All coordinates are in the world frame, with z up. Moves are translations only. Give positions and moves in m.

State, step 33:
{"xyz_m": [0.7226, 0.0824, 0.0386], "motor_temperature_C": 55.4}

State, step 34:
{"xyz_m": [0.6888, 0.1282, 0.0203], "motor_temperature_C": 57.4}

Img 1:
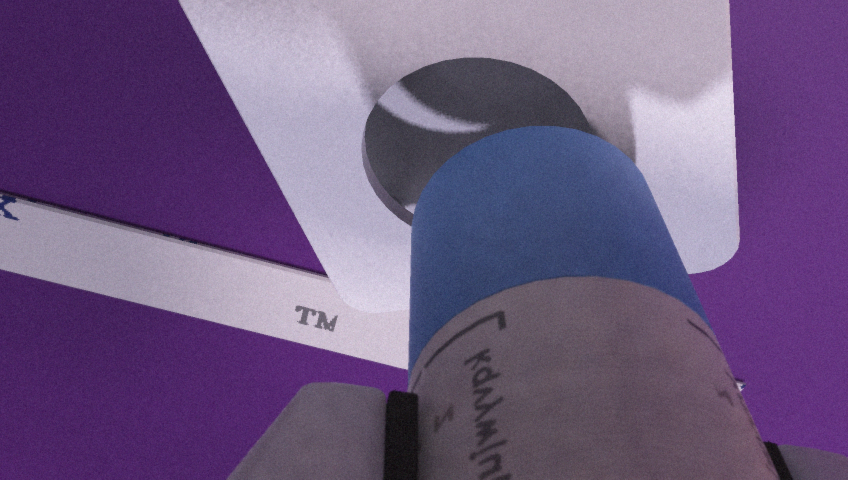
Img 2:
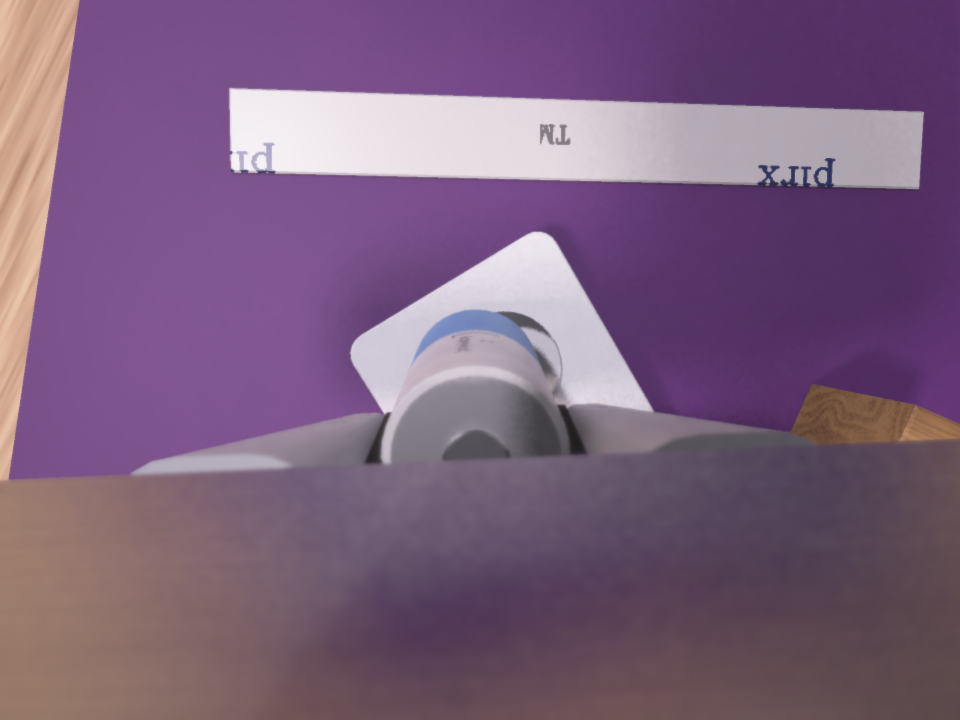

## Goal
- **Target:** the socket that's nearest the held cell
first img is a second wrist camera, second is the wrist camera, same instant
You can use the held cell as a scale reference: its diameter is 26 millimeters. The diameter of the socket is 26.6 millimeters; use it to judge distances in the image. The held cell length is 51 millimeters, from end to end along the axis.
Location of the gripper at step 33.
[0.7226, 0.0824, 0.0386]
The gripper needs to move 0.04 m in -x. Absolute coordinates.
[0.6488, 0.1282, 0.0203]
